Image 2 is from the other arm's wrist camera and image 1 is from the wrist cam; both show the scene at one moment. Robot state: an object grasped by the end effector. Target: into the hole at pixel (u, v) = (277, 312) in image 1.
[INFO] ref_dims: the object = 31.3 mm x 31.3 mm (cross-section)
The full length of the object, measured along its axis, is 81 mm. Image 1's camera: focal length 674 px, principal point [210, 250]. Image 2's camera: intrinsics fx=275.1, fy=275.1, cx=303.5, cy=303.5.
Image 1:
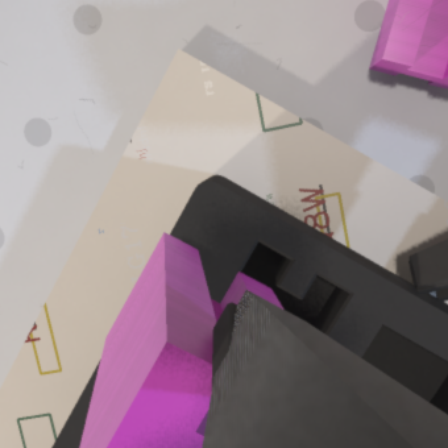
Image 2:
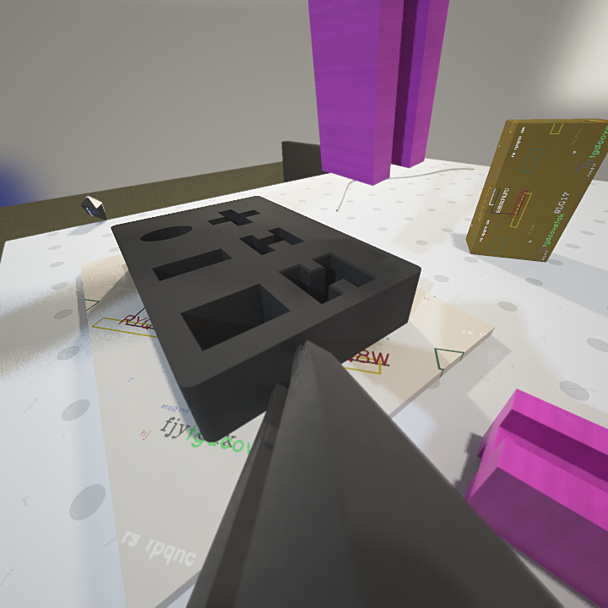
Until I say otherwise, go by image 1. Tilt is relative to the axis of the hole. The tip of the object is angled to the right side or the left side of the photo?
It is angled to the left side.
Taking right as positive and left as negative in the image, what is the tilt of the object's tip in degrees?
-9°
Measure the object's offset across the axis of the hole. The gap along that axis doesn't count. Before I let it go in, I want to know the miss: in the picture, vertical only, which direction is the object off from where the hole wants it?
Up
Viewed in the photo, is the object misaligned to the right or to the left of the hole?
Left
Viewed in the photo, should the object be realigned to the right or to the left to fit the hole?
Right
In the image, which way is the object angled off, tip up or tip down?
Tip up
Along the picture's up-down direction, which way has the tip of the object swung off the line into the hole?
Upward
